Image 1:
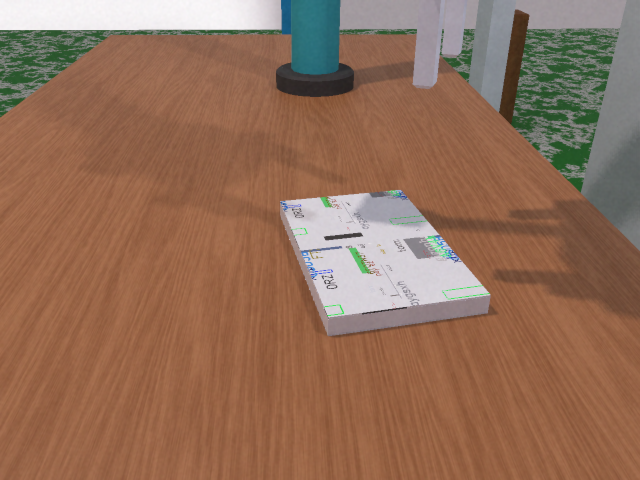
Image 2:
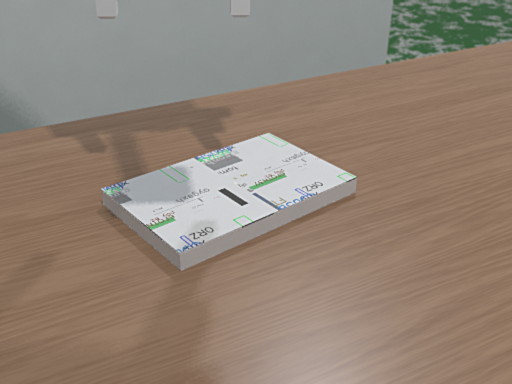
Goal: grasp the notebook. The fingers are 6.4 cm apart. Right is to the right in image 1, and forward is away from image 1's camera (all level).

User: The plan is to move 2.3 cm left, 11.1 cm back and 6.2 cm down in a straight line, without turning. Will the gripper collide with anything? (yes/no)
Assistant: no
